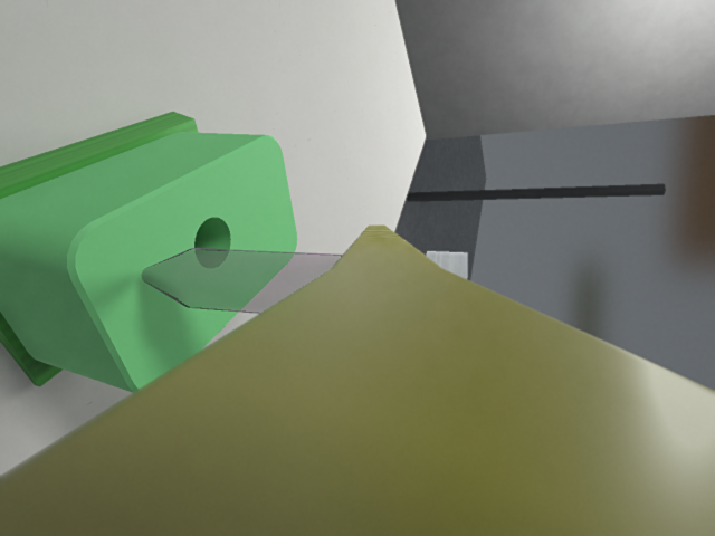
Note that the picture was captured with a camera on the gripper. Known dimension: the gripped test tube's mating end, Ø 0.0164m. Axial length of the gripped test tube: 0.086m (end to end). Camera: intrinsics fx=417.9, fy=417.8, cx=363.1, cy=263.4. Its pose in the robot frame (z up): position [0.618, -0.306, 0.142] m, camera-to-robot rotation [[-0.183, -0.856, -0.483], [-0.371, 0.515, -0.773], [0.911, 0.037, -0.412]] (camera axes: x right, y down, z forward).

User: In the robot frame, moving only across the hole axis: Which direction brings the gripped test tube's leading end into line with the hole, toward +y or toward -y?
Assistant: -y
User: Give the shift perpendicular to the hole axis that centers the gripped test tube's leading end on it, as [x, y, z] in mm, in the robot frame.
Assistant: [-5.8, -29.0, -0.7]
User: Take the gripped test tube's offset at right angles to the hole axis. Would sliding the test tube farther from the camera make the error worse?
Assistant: No
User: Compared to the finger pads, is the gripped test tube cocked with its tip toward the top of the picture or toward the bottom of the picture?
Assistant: Down
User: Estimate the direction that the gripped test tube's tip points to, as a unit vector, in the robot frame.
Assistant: [0.12, 0.17, -0.98]
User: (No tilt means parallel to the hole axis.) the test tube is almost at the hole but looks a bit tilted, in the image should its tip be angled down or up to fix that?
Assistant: its tip should be angled up.
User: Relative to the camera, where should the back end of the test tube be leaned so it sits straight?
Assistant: Toward the camera
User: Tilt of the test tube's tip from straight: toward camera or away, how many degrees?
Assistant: Toward, 8°
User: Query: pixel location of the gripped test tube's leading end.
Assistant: (146, 275)
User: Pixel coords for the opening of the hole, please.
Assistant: (213, 243)
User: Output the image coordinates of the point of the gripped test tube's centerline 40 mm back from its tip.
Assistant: (280, 283)
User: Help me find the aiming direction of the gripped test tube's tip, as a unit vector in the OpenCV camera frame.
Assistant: [-0.98, -0.05, 0.21]
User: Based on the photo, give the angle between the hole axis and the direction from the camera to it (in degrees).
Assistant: 50 degrees
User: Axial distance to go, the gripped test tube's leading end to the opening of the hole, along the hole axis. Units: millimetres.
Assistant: 2.1 mm
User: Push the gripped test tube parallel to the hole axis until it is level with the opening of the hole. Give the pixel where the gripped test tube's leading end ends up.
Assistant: (141, 273)
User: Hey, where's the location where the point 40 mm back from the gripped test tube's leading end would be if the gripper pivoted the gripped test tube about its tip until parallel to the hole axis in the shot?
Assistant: (268, 299)
